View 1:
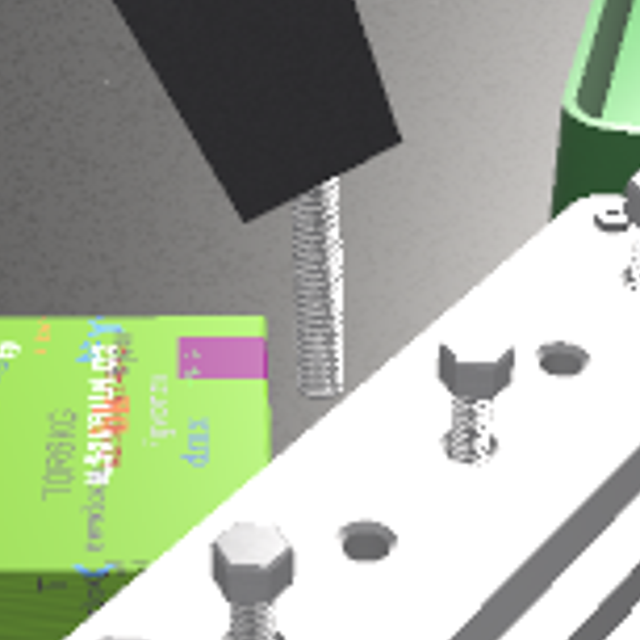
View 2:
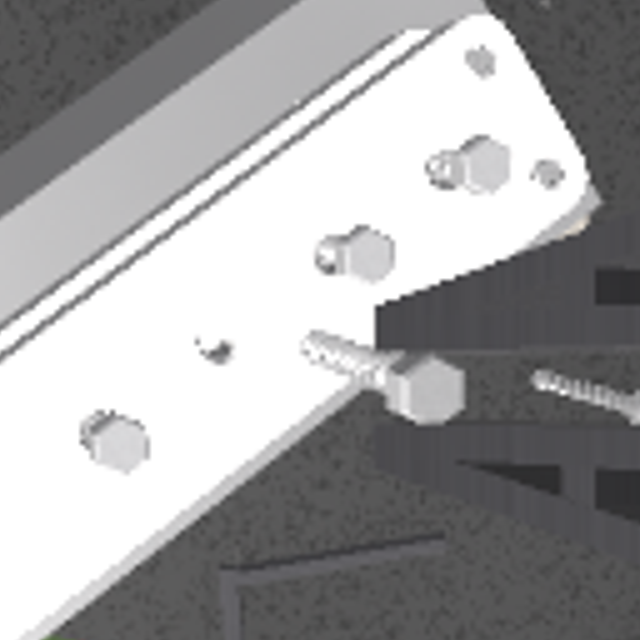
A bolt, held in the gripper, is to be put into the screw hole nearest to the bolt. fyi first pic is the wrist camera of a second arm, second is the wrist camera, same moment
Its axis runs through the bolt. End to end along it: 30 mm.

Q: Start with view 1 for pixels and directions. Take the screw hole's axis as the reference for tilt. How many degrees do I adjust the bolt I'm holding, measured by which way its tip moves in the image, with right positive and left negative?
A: -2°
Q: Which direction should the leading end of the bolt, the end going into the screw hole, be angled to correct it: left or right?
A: left
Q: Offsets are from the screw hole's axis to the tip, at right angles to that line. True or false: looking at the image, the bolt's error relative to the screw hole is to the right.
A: False
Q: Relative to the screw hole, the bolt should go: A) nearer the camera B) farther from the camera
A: B
